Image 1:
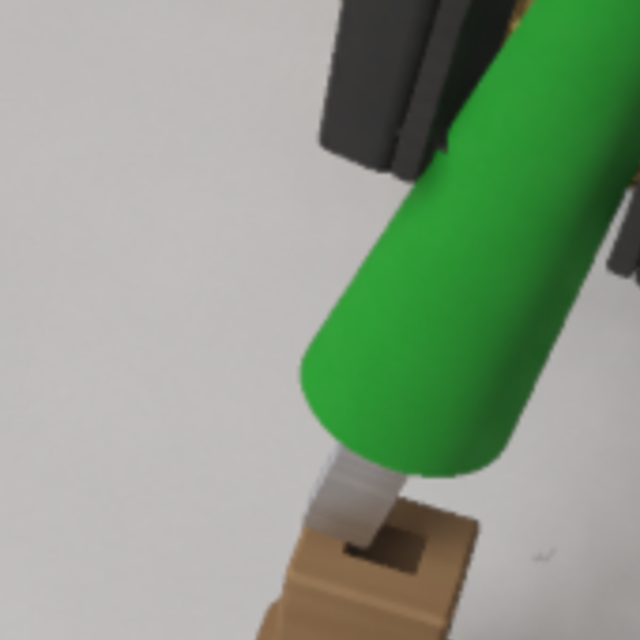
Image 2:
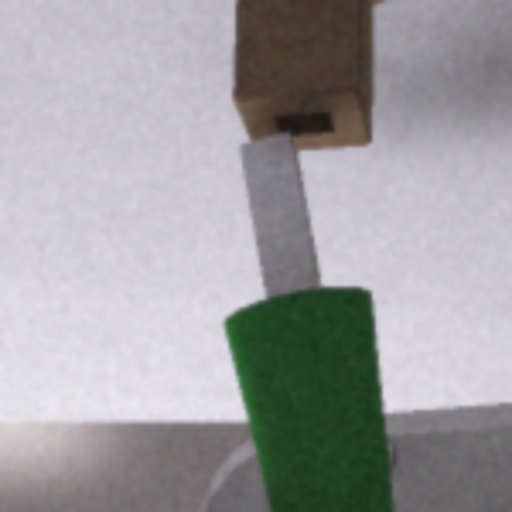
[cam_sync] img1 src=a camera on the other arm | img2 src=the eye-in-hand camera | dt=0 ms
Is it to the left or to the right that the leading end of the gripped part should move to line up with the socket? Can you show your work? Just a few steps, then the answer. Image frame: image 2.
Leading end at (267, 144), socket at (304, 124)
Gap along the axis ≈ 1.5 mm
Pushed straight in, it lands at (268, 129)
Its miss has a component of 36.0 px to the left
Scale that way ≈ 11.53 px/mm
Offset = 36.0 / 11.53 = 3.1 mm
=> Right

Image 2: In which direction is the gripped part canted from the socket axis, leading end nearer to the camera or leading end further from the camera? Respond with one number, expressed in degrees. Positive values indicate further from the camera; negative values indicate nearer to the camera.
-5

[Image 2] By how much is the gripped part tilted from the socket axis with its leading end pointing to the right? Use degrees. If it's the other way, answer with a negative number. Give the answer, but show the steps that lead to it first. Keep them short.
Leading end at (267, 144)
30 mm back along its center line: (328, 481)
If it were straight, that would be at (257, 479)
The difference has a component of 71.0 px to the right
At about 12.24 px/mm, that's 71.0 / 12.24 = 5.8 mm
Its tail end leans asin(5.8 / 30) = 11° that way, so its leading end points to the left
=> -11

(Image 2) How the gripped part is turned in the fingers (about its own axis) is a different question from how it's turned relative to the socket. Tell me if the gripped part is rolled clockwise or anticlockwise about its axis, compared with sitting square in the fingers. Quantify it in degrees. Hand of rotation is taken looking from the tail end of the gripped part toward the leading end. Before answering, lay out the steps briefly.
Across its leading end, its midline runs from (243, 151) to (292, 137)
Square in the fingers, that would run from (242, 148) to (293, 140)
So it's rolled about 13° anticlockwise
=> 13° anticlockwise

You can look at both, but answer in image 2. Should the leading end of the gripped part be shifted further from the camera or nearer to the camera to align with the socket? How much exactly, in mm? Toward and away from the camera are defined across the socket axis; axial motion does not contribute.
0.9 mm nearer

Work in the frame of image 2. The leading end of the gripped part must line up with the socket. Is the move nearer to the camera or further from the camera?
Nearer
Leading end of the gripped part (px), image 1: (338, 519)
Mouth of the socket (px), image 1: (385, 545)
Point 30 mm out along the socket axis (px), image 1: (468, 203)
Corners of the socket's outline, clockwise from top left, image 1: (355, 515), (428, 537), (415, 576), (341, 553)
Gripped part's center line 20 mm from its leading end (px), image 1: (431, 352)
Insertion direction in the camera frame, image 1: [-0.06, 0.61, 0.79]
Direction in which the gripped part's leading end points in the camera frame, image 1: [-0.18, 0.46, 0.87]
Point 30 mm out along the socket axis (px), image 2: (297, 460)
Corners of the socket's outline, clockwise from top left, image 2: (272, 116), (329, 111), (335, 132), (280, 137)
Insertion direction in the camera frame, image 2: [0.02, -0.97, 0.24]
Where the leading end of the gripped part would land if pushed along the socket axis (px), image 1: (335, 533)

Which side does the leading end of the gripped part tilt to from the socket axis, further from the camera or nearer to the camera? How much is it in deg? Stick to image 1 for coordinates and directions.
8° further

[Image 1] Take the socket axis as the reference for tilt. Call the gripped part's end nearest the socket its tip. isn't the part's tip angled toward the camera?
no
